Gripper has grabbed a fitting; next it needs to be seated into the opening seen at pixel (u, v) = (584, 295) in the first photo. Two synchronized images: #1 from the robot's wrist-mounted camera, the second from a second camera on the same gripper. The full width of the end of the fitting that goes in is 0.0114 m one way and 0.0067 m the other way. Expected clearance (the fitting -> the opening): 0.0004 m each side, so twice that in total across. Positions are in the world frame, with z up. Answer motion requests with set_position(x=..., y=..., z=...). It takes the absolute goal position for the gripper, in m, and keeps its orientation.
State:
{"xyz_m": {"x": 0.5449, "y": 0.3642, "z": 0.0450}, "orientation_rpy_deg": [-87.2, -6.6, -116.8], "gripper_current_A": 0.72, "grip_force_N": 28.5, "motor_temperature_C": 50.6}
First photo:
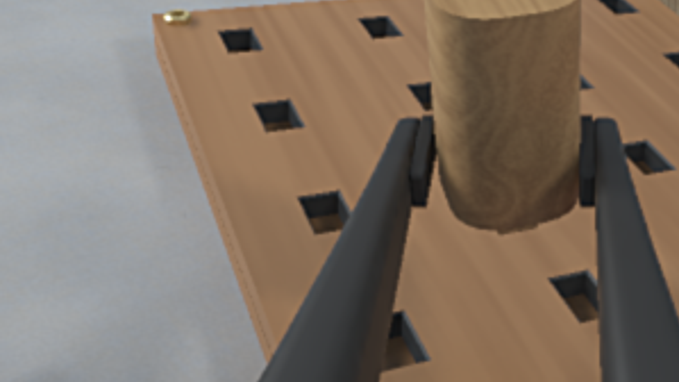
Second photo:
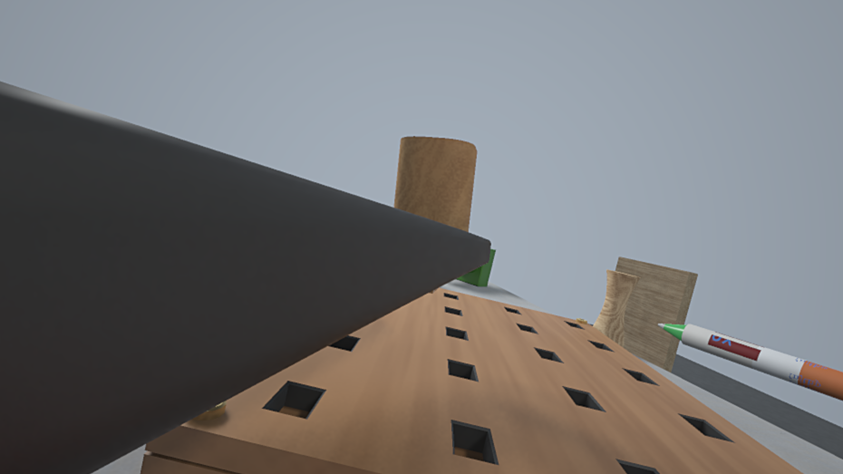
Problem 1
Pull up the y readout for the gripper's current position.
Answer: 0.3642

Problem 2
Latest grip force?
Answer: 28.5 N

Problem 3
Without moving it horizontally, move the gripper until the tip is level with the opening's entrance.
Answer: set_position(x=0.5449, y=0.3642, z=0.0248)

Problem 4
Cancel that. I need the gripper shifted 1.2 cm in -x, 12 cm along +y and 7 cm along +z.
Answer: set_position(x=0.5329, y=0.4842, z=0.1150)
